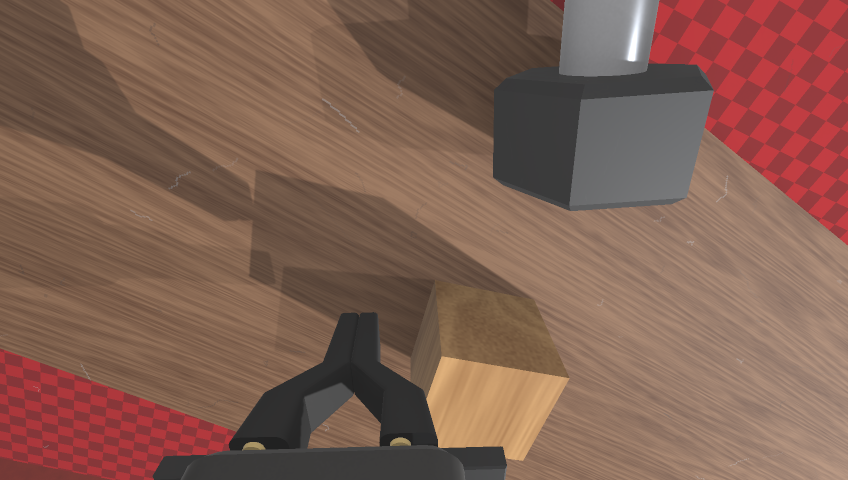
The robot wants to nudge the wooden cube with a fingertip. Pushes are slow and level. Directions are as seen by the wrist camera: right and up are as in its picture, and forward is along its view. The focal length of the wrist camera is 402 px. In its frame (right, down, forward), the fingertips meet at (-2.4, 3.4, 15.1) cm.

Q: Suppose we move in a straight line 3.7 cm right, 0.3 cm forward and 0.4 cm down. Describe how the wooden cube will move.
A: It slides, and turns clockwise by about 20° (seen from above).

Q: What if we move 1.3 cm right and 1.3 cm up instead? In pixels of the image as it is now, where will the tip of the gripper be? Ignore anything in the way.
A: (394, 296)

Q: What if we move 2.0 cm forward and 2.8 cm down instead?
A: (368, 384)

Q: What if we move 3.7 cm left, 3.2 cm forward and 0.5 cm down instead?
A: (290, 325)
